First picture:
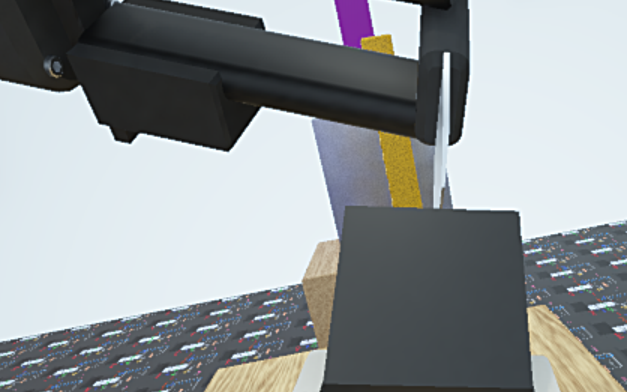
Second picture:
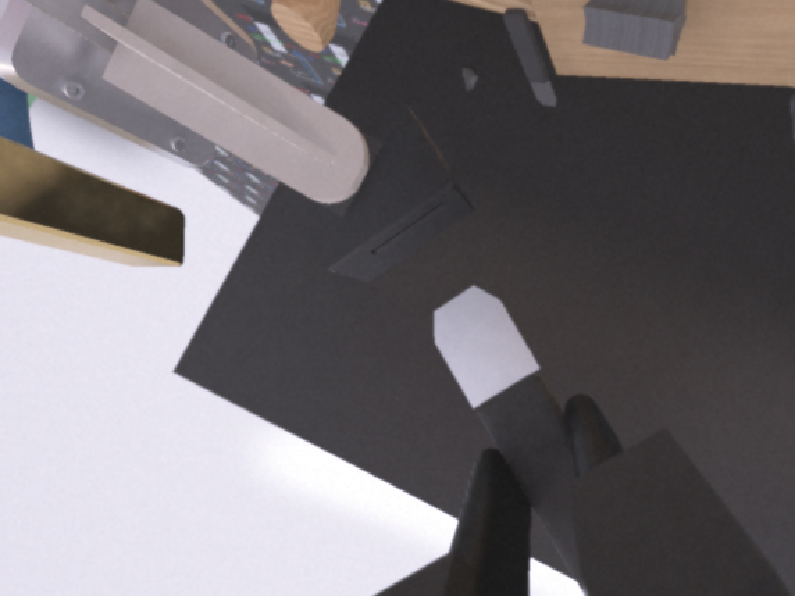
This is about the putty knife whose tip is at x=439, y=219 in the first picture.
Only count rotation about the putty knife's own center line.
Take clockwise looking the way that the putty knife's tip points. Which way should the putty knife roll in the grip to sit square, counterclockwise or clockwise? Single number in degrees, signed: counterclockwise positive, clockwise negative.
-3
